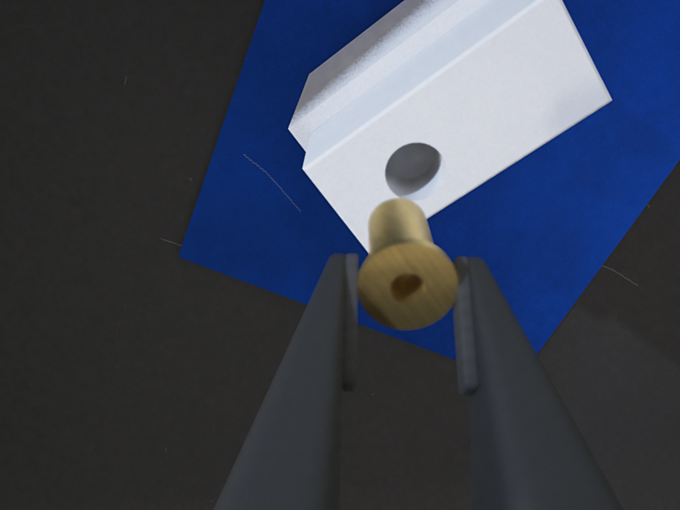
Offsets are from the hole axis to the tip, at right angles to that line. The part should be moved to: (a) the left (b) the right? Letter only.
b
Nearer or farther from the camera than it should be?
farther
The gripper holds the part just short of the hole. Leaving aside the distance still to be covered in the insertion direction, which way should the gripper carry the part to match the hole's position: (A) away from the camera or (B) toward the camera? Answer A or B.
B
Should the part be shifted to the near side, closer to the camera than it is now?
Yes
